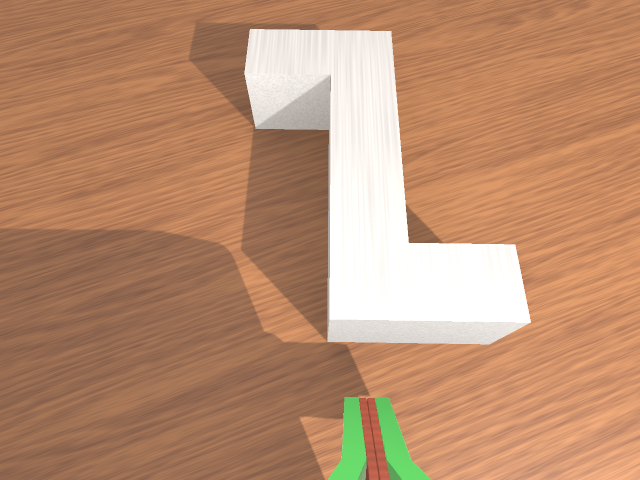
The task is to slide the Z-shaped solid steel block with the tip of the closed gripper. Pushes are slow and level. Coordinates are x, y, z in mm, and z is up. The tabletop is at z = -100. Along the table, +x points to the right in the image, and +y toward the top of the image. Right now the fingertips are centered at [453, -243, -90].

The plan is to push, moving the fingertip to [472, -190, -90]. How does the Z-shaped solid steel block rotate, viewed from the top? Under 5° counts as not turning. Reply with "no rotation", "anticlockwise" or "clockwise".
anticlockwise

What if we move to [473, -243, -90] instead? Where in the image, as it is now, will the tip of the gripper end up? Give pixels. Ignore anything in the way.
[427, 416]
